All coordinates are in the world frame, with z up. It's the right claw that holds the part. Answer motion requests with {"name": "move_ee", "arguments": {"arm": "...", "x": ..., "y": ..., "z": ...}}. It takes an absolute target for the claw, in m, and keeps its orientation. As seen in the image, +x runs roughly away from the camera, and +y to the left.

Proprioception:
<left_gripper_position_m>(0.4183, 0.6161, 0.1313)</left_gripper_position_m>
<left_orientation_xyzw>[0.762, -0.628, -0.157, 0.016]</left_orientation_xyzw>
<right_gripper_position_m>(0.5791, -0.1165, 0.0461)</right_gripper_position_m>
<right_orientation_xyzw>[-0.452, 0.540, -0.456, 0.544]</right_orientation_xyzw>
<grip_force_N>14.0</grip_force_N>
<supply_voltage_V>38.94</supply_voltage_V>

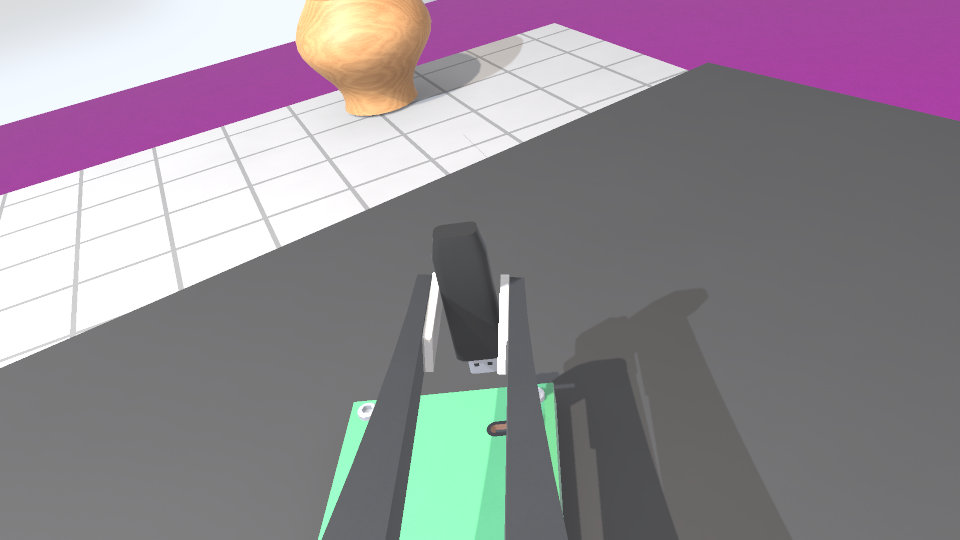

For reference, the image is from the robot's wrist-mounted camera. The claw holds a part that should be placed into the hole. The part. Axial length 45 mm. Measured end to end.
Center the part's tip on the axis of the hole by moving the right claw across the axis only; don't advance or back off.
{"name": "move_ee", "arguments": {"arm": "right", "x": 0.5703, "y": -0.1204, "z": 0.0461}}
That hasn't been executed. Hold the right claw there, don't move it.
{"name": "move_ee", "arguments": {"arm": "right", "x": 0.5791, "y": -0.1165, "z": 0.0461}}
